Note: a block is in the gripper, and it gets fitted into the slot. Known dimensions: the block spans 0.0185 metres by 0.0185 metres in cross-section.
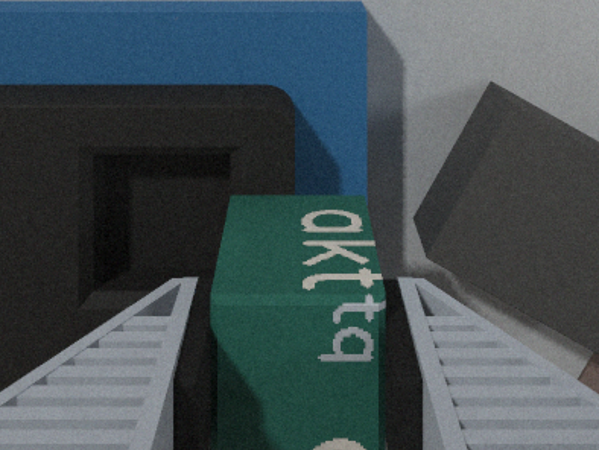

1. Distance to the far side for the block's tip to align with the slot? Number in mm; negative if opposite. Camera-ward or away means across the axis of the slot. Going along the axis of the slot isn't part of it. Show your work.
Tip at (297, 259), slot at (159, 227)
Gap along the axis ≈ 0.2 mm
Pushed straight in, it lands at (297, 258)
Its miss has a component of 4.5 px to the far side
Scale that way ≈ 7.15 px/mm
Offset = 4.5 / 7.15 = 0.6 mm
=> -0.6
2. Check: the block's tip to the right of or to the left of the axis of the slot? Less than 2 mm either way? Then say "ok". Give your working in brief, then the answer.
Tip at (297, 259), slot at (159, 227)
Gap along the axis ≈ 0.2 mm
Pushed straight in, it lands at (297, 258)
Its miss has a component of 141.3 px right
Scale that way ≈ 7.16 px/mm
Offset = 141.3 / 7.16 = 19.7 mm
=> right
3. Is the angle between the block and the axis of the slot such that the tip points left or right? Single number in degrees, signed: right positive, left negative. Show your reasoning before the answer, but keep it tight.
Tip at (297, 259)
20 mm back along its center line: (297, 340)
If it were straight, that would be at (297, 339)
The difference has a component of 0.4 px right
At about 8.7 px/mm, that's 0.4 / 8.7 = 0.0 mm
Its tail end leans asin(0.0 / 20) = 0° that way
=> 0
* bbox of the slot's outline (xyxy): [90, 158, 229, 297]
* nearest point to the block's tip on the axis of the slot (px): (159, 228)
